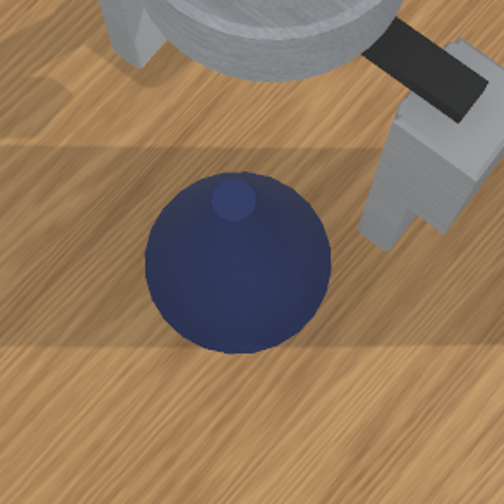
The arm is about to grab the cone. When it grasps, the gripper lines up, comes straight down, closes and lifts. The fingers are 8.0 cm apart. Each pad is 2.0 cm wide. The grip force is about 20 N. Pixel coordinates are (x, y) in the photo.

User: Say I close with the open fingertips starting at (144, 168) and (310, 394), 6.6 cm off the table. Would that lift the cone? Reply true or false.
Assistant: false
